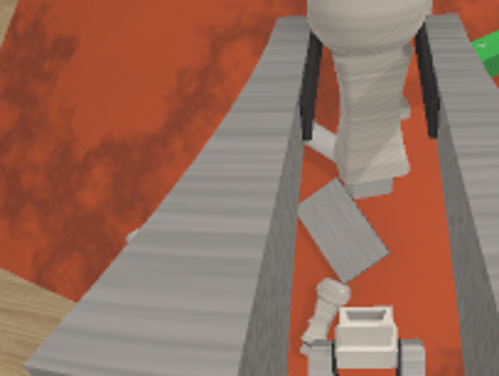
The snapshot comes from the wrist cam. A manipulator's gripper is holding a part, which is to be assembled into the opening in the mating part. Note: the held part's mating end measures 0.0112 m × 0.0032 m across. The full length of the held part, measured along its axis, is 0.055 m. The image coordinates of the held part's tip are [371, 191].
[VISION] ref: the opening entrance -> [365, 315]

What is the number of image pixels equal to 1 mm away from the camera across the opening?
2.9

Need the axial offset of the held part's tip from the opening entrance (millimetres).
46 mm

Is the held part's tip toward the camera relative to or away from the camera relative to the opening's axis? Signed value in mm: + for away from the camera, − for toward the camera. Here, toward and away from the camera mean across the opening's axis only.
4

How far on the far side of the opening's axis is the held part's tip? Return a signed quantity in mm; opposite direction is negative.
4

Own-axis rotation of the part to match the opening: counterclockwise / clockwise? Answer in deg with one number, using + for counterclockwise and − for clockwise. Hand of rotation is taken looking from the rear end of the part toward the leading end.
-12

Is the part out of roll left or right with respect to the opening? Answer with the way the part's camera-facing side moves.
Right

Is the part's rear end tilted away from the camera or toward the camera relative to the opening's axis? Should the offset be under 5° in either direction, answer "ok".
ok

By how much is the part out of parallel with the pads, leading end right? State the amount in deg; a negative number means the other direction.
0
